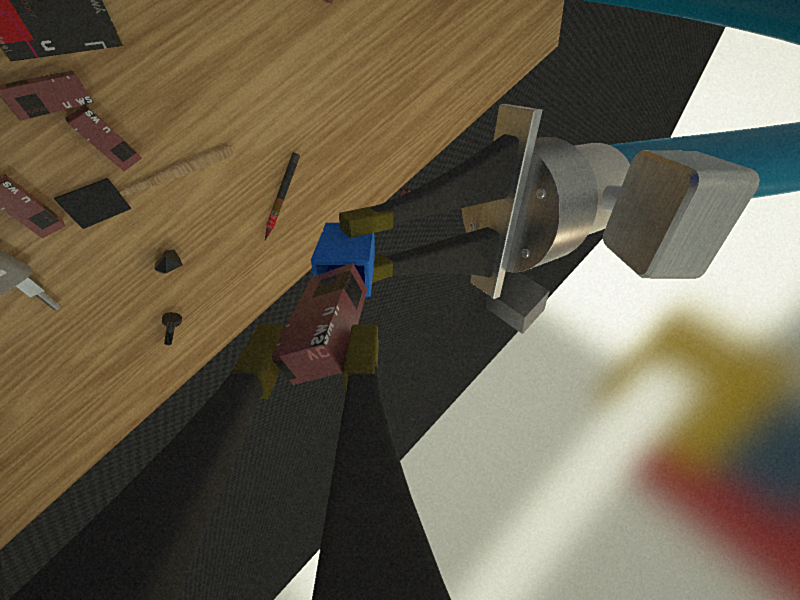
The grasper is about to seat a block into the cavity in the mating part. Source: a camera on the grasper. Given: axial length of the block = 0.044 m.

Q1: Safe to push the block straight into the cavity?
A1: Not yet. Swing the block's back end 5 degrees right, pivoting on its tip. Roll it 24 degrees clockwise, as seen from its back end. Then guide it straight in.
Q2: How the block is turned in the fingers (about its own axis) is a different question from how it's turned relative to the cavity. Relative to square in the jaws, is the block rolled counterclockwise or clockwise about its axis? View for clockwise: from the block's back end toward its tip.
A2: counterclockwise
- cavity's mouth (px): (341, 279)
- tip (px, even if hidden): (340, 282)
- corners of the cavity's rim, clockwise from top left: (316, 264), (364, 265), (365, 293), (319, 292)
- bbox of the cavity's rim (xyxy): [316, 264, 365, 293]
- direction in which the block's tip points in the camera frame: [0.08, -0.58, 0.81]
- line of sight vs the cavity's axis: 33 degrees
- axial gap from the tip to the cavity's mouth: 2.6 mm
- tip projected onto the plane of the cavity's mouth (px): (340, 278)
